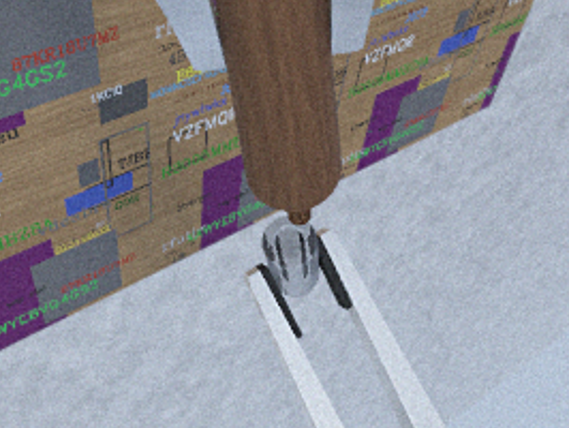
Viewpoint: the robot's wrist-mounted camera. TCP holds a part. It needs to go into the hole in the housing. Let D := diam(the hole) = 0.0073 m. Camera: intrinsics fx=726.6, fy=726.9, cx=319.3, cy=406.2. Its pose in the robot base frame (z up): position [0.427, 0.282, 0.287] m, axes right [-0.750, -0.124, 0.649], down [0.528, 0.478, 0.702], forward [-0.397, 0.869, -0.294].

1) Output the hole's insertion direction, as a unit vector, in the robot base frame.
[-0.34, 0.92, -0.18]
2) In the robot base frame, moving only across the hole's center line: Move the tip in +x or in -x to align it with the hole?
+x
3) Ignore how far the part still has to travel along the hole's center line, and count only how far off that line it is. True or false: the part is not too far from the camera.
False
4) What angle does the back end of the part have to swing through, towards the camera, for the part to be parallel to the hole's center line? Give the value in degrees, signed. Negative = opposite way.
4
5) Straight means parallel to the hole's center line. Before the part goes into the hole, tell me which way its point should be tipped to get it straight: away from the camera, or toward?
Away
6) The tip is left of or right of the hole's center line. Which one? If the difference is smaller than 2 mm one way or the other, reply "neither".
right
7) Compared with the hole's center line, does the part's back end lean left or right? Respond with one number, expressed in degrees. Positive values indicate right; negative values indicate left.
0
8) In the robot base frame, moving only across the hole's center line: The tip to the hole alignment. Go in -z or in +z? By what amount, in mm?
3.1 mm +z
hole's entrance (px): [289, 241]
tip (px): [299, 215]
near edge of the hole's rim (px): [291, 255]
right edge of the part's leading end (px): [311, 213]
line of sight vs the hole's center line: 21 degrees
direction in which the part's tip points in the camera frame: [0.04, 0.21, 0.98]
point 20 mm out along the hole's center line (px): [283, 208]
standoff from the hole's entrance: 0.7 mm
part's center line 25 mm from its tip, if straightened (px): [293, 168]
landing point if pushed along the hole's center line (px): [299, 216]
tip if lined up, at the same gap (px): [289, 240]
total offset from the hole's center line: 6.9 mm
